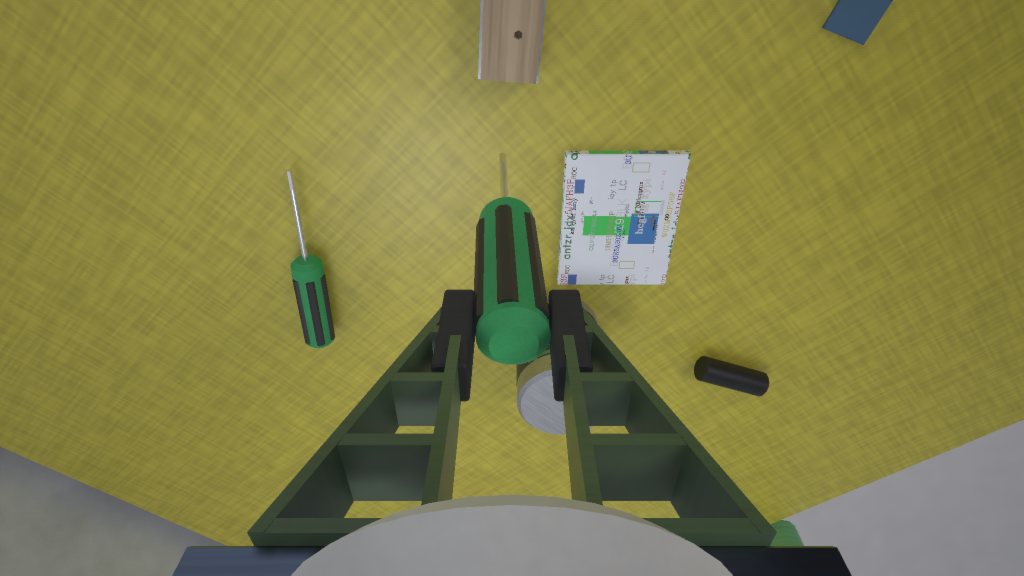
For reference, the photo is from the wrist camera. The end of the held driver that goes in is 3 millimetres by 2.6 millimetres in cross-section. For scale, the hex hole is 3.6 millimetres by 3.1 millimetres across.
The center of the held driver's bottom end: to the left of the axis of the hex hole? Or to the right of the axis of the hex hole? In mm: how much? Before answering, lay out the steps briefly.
Tip at (502, 155), hex hole at (518, 35)
Gap along the axis ≈ 33.6 mm
Pushed straight in, it lands at (503, 128)
Its miss has a component of 14.8 px to the left
Scale that way ≈ 2.3 px/mm
Offset = 14.8 / 2.3 = 6.4 mm
Answer: Left, 6.4 mm
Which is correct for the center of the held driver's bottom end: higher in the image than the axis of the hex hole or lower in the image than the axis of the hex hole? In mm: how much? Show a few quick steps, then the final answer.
Tip at (502, 155), hex hole at (518, 35)
Gap along the axis ≈ 33.6 mm
Pushed straight in, it lands at (503, 128)
Its miss has a component of 93.0 px toward the bottom of the picture
Scale that way ≈ 2.4 px/mm
Offset = 93.0 / 2.4 = 38.8 mm
Answer: Lower, 38.8 mm
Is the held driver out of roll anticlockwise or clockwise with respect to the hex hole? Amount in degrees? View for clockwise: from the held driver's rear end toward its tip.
Hard to tell from this view: somewhere between 15 degrees clockwise and 17 degrees anticlockwise. A closer look or another angle would help.
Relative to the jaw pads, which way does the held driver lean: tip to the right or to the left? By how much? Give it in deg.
Left, 2 degrees
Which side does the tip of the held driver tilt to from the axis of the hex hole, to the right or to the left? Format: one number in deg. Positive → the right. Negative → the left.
-2
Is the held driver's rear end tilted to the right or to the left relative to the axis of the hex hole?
Right
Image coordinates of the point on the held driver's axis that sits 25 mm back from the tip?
(504, 181)
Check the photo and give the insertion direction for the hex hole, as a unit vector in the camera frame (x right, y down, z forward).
[0.00, -0.57, 0.82]
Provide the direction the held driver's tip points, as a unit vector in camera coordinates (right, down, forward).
[-0.04, -0.58, 0.82]
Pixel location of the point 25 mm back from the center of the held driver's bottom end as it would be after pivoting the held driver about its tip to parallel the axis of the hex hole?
(501, 181)
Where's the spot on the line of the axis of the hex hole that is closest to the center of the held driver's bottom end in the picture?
(519, 52)
